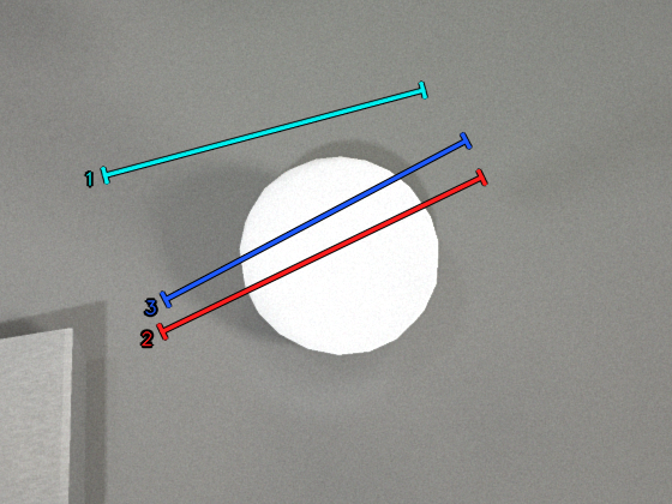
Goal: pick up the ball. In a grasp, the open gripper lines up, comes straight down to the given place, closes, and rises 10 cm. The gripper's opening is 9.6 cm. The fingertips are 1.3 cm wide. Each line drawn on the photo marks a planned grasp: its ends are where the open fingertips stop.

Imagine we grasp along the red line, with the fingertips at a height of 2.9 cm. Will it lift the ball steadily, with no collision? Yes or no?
Yes
